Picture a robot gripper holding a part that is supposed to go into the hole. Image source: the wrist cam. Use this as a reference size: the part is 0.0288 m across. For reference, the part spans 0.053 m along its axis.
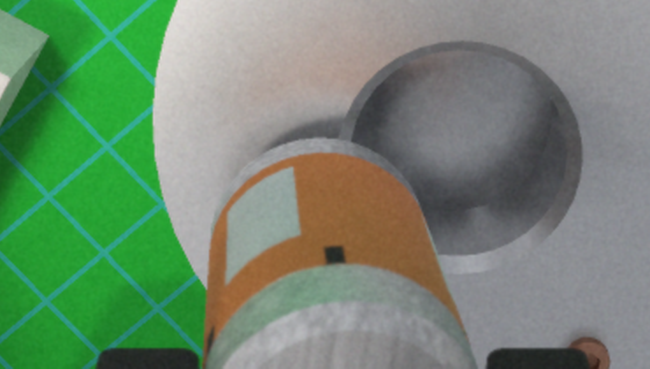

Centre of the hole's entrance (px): (459, 159)
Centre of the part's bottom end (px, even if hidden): (317, 235)
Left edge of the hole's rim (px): (350, 163)
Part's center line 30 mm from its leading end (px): (332, 338)
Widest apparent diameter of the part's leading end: 183 px
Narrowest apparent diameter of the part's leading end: 171 px
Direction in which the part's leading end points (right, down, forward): [-0.09, -0.18, 0.98]
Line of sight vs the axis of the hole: 21.0°
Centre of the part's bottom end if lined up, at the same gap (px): (462, 171)
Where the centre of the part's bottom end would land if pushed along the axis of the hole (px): (318, 221)
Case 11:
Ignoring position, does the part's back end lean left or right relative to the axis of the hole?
Right
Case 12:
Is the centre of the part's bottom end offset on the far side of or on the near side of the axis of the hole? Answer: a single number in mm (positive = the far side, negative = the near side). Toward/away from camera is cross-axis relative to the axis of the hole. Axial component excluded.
8.3
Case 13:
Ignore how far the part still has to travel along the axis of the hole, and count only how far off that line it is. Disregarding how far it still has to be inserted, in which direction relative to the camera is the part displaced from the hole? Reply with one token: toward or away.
away
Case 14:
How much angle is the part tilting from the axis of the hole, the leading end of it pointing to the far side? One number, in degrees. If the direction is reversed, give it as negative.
1.1
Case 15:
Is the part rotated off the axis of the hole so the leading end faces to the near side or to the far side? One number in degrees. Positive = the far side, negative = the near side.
1.1
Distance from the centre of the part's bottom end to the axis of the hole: 21.5 mm
